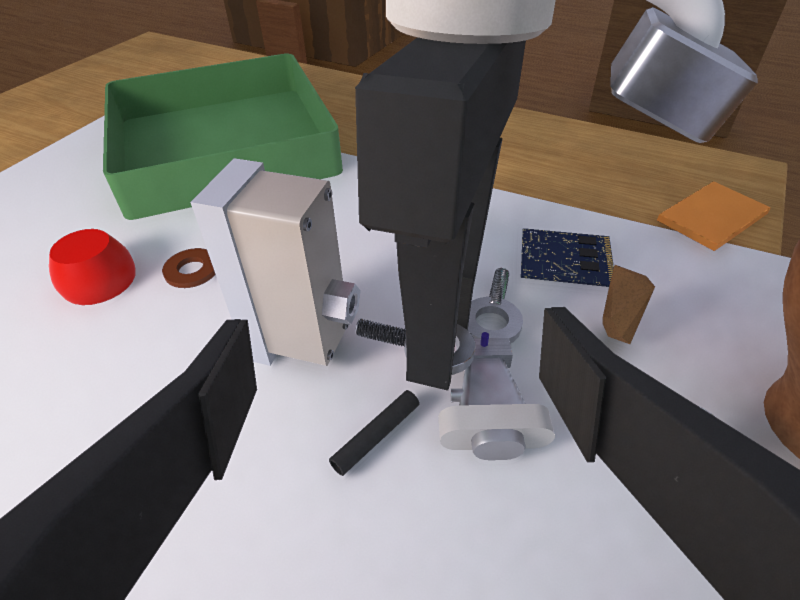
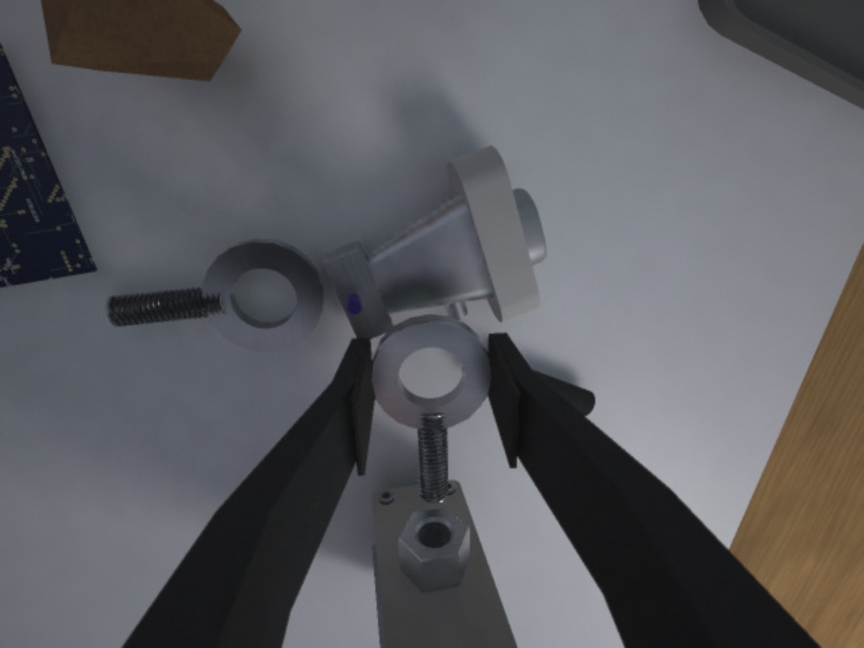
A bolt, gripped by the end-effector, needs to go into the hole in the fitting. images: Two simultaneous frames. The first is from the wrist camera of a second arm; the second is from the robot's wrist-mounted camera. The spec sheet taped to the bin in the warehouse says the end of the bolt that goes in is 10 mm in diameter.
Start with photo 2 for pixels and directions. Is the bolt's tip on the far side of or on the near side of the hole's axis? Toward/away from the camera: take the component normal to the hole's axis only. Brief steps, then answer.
Photo 2: leading end at (433, 493), hole at (434, 531)
Photo 1: leading end at (358, 326), hole at (353, 304)
Let g be the gap along the axis, d the offset away from photo 2's camera, and s the offset to the right in photo 2
s ≈ 0.3 mm
In photo 2 it looks 11.8 mm out along the axis: 0.7 g + 0.71 d = 11.8
In photo 1 it looks 11.2 mm across the axis (down is positive): 0.78 d + 0.62 s = 11.2
Solving: g = 2.5 mm, d = 14.1 mm
So: far side

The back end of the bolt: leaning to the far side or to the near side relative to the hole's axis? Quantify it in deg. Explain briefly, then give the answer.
If it were straight, the bolt would be seen about 49° from end-on
It's seen about 50° from end-on
Its back end leans 50 - 49 = 1° to the far side, so its leading end points to the near side
So: 1 degree to the far side

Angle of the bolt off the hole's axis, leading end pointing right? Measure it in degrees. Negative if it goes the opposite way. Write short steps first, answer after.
Leading end at (433, 493)
50 mm back along its center line: (430, 359)
If it were straight, that would be at (429, 361)
The difference has a component of 1.4 px right
At about 3.31 px/mm, that's 1.4 / 3.31 = 0.4 mm
Its back end leans asin(0.4 / 50) = 0° that way
So: 0
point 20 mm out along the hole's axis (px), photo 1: (389, 311)
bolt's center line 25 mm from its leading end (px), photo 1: (402, 337)
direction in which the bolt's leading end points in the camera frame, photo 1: [-0.95, -0.21, 0.21]
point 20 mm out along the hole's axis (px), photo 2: (432, 480)
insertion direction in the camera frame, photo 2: [0.03, 0.93, 0.37]
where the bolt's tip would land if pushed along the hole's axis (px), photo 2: (434, 499)
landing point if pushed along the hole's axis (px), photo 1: (353, 325)

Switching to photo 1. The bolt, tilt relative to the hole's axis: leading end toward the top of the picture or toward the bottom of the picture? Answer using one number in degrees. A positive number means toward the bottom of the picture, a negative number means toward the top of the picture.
-1
